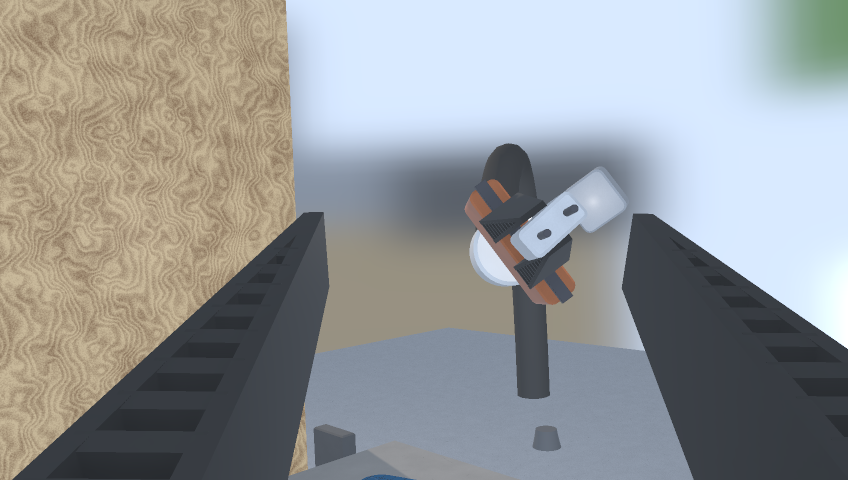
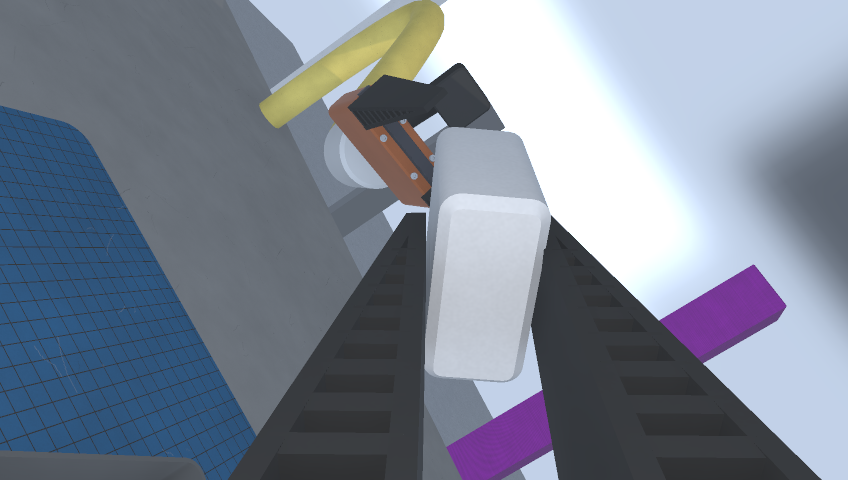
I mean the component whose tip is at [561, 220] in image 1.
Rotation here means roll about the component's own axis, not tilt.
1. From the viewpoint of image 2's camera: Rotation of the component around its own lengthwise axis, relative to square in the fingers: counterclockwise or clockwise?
clockwise
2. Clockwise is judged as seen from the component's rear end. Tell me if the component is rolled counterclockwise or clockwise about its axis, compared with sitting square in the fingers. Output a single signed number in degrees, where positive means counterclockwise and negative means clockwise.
-5.2
